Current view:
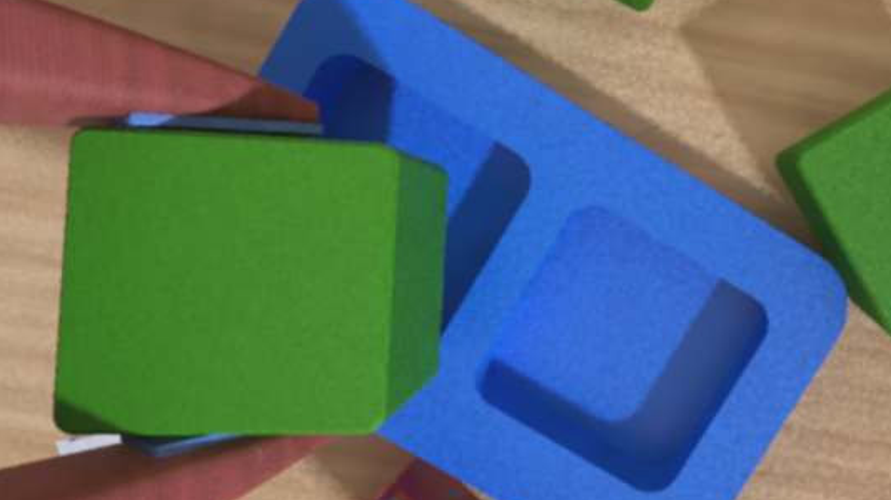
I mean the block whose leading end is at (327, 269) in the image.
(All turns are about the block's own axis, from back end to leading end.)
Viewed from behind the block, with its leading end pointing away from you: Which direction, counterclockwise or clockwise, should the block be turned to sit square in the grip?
Counterclockwise

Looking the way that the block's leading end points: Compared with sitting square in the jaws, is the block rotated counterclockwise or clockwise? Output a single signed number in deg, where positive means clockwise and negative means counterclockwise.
6.6

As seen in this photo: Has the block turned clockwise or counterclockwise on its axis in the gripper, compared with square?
Clockwise
